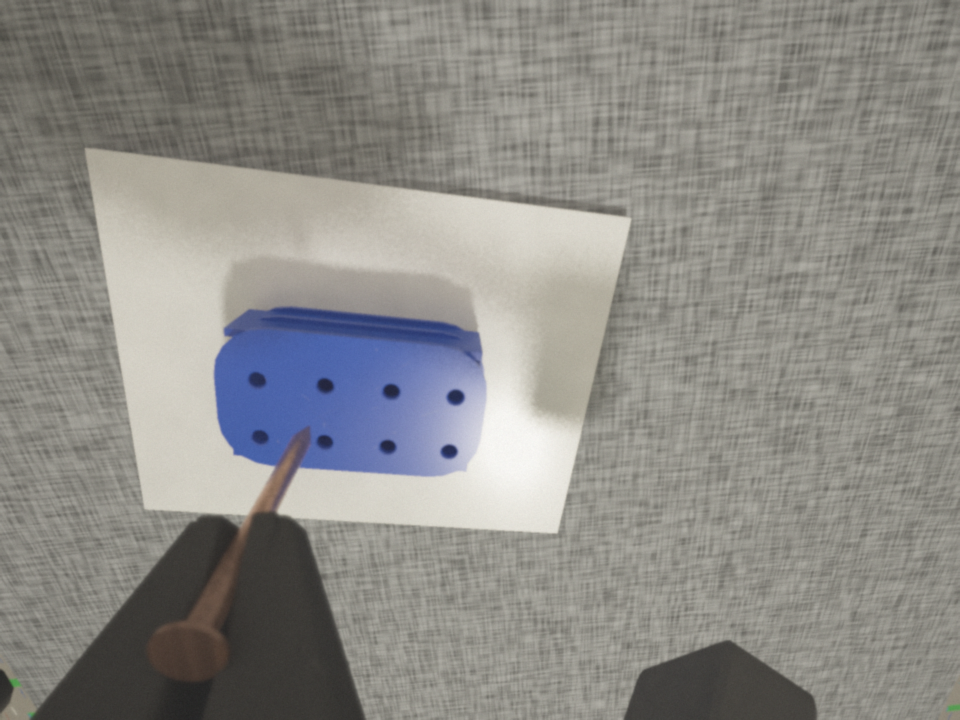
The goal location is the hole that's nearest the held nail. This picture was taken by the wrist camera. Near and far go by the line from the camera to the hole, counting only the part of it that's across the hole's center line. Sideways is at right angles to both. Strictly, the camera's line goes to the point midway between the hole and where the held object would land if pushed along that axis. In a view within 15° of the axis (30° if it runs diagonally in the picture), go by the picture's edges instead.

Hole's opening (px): (324,386)
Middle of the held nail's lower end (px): (308,426)
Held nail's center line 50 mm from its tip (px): (244,547)
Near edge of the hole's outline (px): (328,379)
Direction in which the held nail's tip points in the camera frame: [-0.07, -0.37, 0.93]
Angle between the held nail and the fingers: 32.2 degrees
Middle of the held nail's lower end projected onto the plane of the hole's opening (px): (331,384)
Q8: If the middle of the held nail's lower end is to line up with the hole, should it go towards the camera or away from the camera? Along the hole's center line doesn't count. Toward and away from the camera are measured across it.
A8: Away
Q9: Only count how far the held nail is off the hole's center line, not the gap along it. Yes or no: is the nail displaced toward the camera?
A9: Yes
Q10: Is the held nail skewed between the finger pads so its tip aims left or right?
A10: Left
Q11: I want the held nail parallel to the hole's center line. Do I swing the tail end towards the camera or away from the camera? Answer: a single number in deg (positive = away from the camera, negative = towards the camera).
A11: 1.1
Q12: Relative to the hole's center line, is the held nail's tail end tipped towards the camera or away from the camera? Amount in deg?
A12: Towards, 1.1 degrees
